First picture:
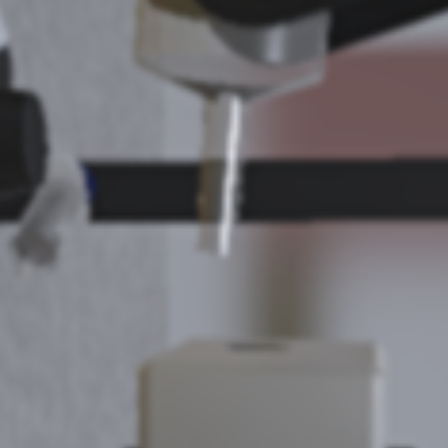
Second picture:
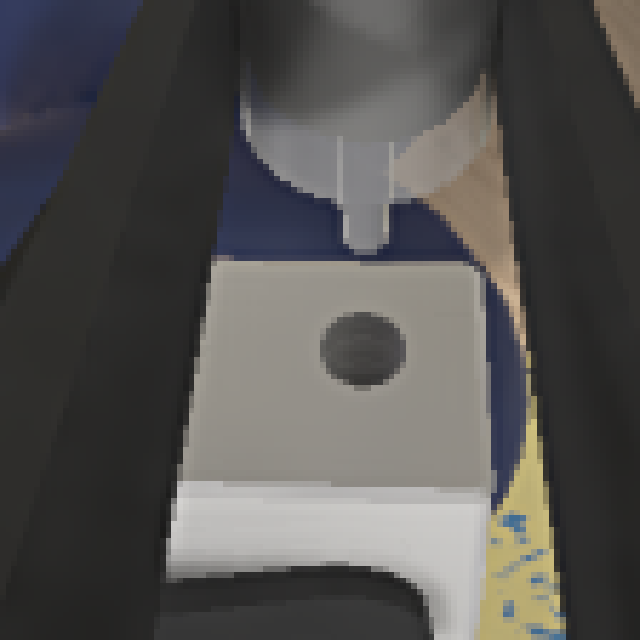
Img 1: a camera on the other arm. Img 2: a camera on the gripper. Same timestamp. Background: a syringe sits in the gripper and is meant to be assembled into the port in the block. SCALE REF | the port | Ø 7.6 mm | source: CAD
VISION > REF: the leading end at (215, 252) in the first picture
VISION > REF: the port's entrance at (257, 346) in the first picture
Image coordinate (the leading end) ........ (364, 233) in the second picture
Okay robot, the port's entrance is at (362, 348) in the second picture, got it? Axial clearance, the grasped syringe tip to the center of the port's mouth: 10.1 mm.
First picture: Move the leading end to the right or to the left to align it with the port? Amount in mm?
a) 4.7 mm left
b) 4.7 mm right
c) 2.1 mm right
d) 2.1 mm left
b
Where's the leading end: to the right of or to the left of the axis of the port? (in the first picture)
Left
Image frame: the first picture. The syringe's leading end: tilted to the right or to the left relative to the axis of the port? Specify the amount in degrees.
Left, 4°
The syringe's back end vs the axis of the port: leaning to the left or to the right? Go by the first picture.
Right
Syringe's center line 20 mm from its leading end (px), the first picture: (229, 60)
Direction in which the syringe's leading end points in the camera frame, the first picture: [-0.08, 0.99, 0.14]
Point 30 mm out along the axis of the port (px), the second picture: (365, 122)
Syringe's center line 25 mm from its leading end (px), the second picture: (367, 48)
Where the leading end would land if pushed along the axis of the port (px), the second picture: (364, 303)
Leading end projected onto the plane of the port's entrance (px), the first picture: (214, 345)
